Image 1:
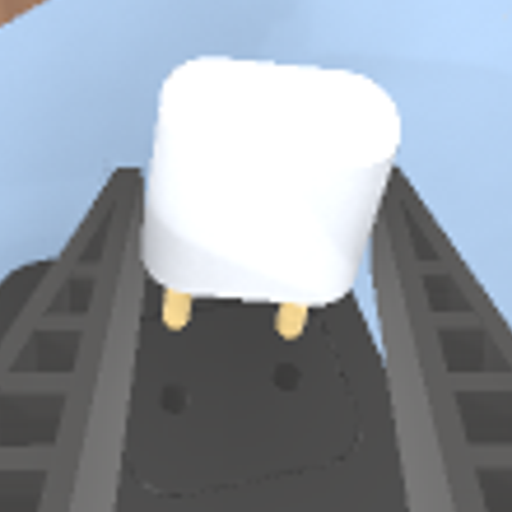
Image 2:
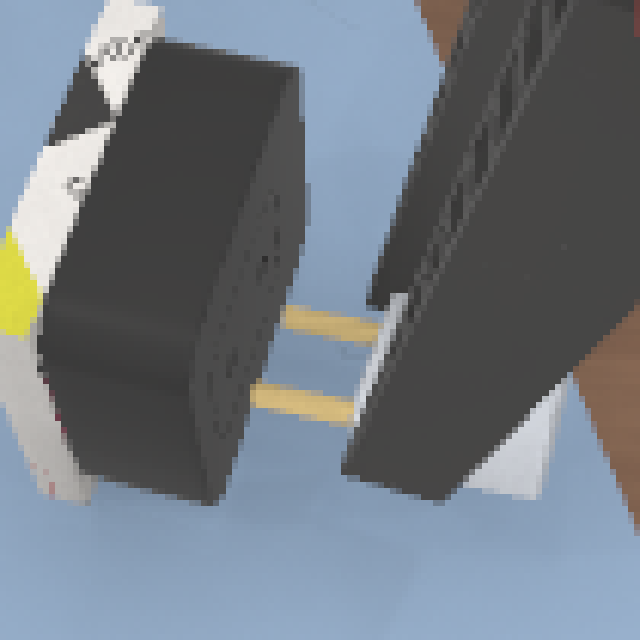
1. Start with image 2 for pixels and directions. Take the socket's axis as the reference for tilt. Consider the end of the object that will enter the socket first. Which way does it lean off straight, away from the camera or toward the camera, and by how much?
Away from the camera, 4°

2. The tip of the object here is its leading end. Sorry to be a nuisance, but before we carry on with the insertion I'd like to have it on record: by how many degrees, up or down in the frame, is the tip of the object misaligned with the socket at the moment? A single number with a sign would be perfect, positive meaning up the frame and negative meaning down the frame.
-2°

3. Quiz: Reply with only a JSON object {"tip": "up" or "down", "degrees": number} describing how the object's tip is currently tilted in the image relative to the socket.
{"tip": "down", "degrees": 2}

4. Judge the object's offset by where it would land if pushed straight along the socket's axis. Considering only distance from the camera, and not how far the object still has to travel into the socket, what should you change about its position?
Move it closer to the camera

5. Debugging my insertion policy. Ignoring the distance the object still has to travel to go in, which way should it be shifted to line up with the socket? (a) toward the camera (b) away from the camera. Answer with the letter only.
a

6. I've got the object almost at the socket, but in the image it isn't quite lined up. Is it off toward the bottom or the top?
bottom

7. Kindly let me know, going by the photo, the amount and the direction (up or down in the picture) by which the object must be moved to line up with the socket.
Up, 5.6 mm

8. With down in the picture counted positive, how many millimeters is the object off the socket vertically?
5.6 mm
